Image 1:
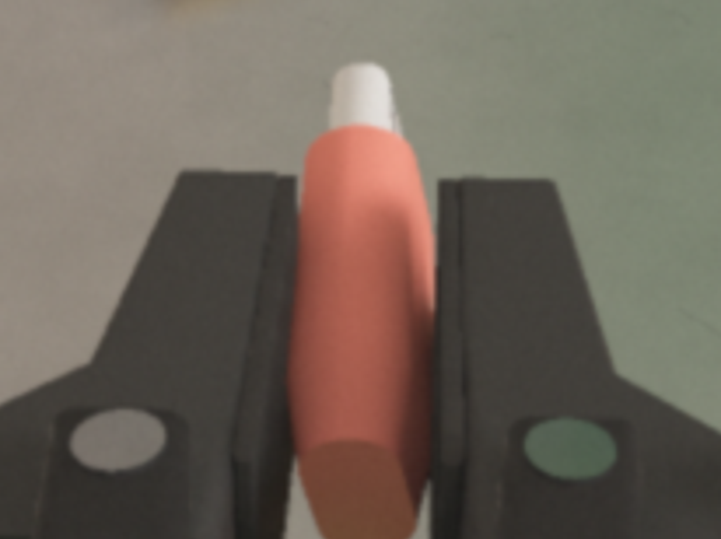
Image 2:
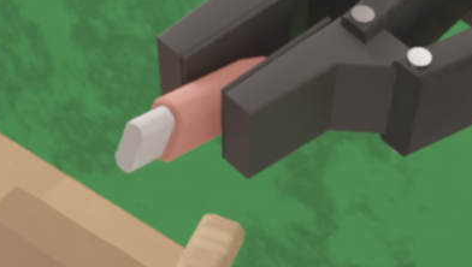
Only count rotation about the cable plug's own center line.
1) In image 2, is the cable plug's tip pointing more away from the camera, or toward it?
Toward

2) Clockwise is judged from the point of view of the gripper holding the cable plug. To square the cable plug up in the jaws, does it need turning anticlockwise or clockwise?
Clockwise

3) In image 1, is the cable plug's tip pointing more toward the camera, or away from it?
Away

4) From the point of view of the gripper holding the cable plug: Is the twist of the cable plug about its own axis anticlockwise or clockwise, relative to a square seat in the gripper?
Anticlockwise

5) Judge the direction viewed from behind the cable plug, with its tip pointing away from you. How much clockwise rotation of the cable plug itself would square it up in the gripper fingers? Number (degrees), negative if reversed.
11
